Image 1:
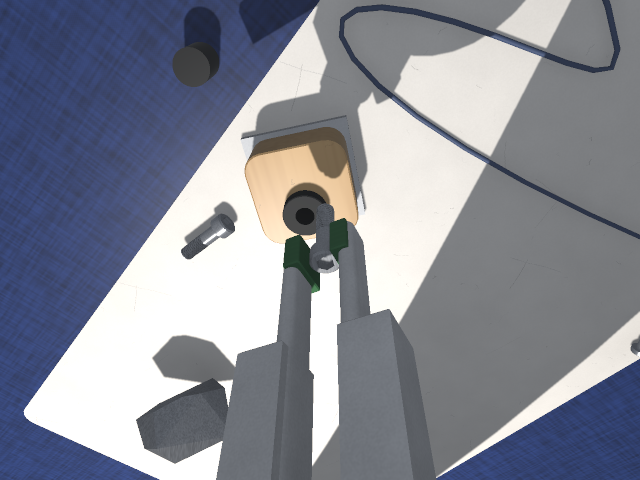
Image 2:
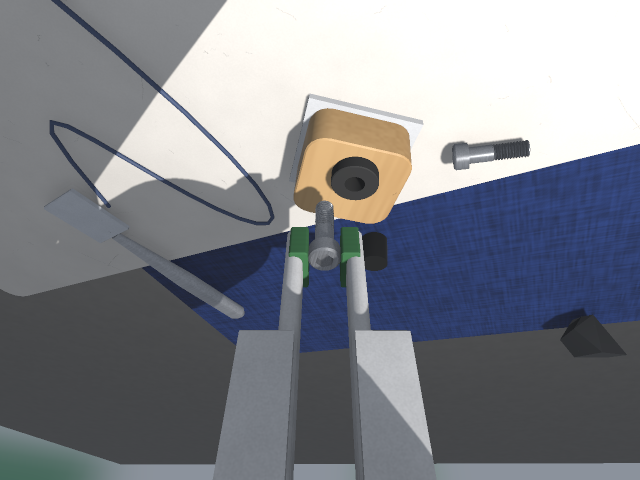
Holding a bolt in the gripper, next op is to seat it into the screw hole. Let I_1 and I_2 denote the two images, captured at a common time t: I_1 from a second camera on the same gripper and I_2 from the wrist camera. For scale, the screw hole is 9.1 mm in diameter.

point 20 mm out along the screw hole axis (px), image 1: (302, 237)
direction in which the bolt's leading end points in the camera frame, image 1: [0.01, -0.67, 0.75]
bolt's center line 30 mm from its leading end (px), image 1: (325, 257)
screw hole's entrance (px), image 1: (305, 216)
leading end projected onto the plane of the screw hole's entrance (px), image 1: (325, 199)
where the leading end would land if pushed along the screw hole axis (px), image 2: (326, 189)
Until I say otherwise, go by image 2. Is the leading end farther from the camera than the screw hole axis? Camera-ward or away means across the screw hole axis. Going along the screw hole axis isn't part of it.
yes
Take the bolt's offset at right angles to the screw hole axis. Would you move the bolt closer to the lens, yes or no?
Yes
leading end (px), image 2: (324, 207)
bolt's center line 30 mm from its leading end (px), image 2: (324, 254)
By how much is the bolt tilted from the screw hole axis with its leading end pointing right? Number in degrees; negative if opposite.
-4
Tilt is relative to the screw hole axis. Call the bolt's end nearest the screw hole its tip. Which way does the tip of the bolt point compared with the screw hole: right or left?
Left
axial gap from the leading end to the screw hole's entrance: 1.1 cm
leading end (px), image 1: (325, 210)
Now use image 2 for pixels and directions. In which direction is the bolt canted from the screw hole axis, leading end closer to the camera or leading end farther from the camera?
farther
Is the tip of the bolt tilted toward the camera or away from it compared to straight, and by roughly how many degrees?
Away from the camera, 11°
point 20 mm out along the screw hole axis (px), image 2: (353, 218)
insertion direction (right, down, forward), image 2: [0.07, -0.79, 0.61]
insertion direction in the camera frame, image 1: [0.03, -0.51, 0.86]
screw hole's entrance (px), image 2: (354, 184)
